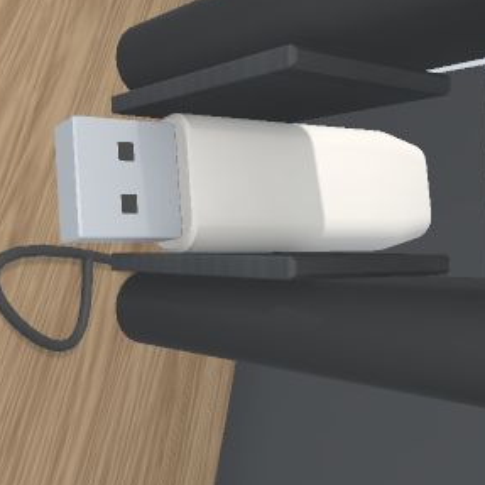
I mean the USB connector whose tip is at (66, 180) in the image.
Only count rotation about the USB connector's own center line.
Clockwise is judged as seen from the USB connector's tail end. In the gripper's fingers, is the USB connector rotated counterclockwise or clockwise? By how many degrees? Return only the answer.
Clockwise, 6°

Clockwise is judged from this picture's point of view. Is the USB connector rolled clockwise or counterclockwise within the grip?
Counterclockwise

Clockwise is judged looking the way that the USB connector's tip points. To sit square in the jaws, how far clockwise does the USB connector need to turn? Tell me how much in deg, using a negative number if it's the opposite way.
-6

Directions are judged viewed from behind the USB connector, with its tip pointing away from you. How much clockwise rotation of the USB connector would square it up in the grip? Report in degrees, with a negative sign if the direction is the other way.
-6
